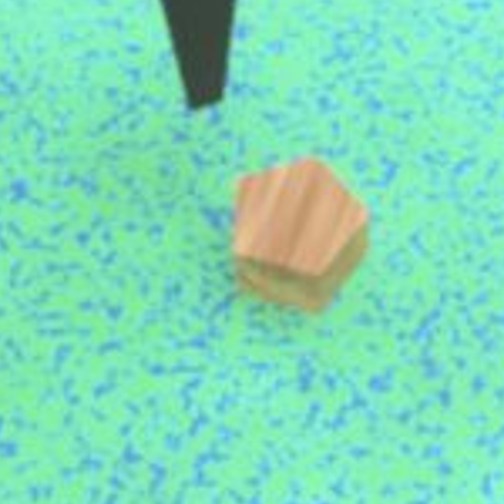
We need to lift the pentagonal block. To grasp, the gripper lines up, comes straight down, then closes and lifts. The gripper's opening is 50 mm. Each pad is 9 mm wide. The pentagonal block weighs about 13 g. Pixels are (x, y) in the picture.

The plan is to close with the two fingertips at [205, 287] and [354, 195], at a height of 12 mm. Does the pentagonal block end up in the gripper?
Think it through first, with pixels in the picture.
Way in: clear.
The fingers overlap it by 10 mm from their tips.
Width at the pads: 36 mm
Once gripped, the pads press on it head-on.
Weight: about 13 g
Center of mass: [295, 235], 2 mm horizontally from the middle of where it's gripped
The pads can hold that.
Answer: Yes.
